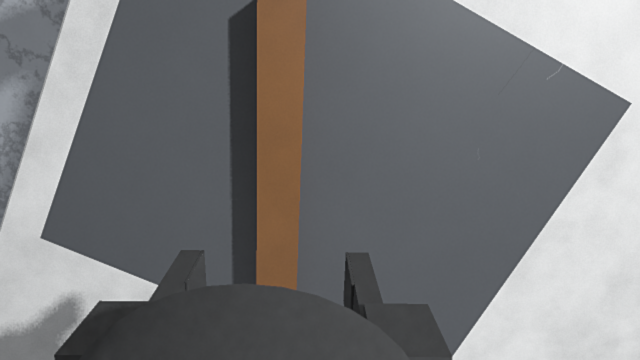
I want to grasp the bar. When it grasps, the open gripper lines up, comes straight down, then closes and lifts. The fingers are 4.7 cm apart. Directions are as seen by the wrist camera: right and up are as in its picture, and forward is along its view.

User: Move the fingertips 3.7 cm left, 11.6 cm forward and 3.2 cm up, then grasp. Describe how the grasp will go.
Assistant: A finger hits the bar on the way in.
